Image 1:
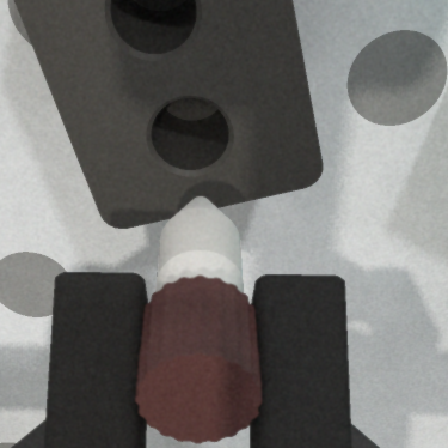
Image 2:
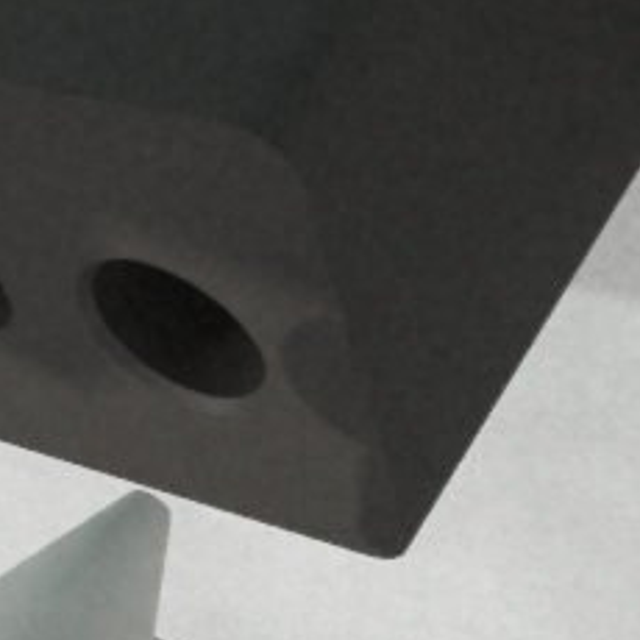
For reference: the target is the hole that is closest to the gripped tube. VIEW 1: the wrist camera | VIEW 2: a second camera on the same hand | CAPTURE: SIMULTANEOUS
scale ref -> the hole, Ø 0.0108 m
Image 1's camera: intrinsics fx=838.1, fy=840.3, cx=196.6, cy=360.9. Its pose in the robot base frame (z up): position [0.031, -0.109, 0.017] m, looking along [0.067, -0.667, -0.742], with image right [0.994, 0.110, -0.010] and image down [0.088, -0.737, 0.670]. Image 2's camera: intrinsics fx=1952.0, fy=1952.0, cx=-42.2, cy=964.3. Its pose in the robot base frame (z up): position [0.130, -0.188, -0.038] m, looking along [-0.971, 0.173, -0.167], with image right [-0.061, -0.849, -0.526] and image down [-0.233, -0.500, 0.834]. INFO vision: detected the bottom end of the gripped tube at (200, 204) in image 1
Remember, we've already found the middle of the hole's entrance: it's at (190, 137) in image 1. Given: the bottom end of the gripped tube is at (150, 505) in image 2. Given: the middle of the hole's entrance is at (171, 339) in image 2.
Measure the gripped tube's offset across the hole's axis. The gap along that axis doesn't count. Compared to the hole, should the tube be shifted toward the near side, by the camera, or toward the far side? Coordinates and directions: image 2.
Toward the far side, 3.0 mm.

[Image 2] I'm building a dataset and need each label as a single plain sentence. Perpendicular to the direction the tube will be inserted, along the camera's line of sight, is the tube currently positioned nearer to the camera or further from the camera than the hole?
It is positioned nearer to the camera.

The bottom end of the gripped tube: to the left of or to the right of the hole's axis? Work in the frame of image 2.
right

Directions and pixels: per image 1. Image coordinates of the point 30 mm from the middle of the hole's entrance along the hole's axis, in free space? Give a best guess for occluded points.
(185, 265)

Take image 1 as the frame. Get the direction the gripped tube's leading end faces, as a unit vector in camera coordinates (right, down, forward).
[0.01, -0.67, 0.74]

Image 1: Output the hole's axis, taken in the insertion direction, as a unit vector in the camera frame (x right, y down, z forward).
[0.01, -0.67, 0.74]

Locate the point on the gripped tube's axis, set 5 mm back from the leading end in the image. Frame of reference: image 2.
(100, 583)

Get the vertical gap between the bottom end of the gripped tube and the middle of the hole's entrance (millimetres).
9.8 mm

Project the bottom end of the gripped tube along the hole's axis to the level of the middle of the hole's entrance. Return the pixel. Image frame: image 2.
(246, 356)

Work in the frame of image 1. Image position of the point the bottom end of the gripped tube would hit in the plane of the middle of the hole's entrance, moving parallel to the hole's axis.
(200, 167)
